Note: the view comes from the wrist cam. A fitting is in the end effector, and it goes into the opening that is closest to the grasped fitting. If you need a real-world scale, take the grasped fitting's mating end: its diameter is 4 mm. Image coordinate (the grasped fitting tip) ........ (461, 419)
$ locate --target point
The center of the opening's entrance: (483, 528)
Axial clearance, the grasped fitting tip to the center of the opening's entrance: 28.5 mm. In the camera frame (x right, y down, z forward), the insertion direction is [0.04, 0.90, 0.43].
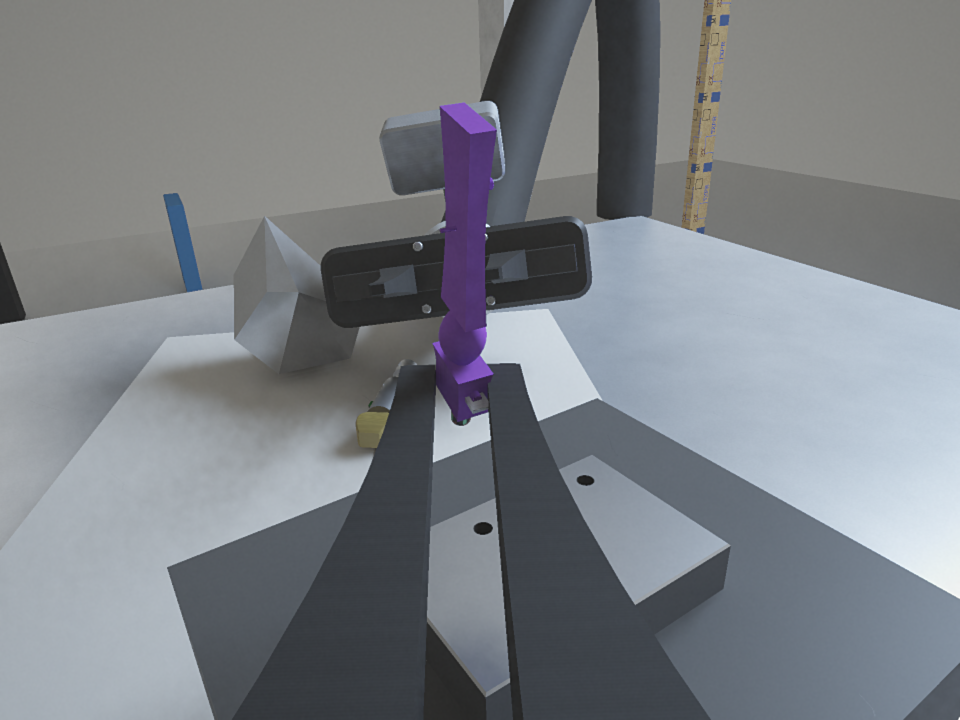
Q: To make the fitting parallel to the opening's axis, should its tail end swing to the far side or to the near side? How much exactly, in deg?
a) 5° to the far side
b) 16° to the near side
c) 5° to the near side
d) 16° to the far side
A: d
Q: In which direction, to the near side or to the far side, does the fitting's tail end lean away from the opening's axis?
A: Near side
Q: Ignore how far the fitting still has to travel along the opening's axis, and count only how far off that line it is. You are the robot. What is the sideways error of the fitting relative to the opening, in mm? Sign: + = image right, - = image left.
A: -3.6 mm
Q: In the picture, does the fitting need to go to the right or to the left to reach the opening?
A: It needs to go to the right.
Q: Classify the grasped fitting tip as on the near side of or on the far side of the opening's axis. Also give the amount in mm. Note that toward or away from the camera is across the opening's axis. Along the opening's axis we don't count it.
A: 0.7 mm to the near side
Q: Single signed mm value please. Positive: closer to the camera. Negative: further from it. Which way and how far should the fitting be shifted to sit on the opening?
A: -0.7
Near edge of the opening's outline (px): (483, 534)
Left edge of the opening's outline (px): (473, 528)
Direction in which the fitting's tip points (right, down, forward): [-0.02, 0.75, 0.66]
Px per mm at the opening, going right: 4.5
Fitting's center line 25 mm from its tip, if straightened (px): (454, 301)
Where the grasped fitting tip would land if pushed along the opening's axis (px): (466, 531)
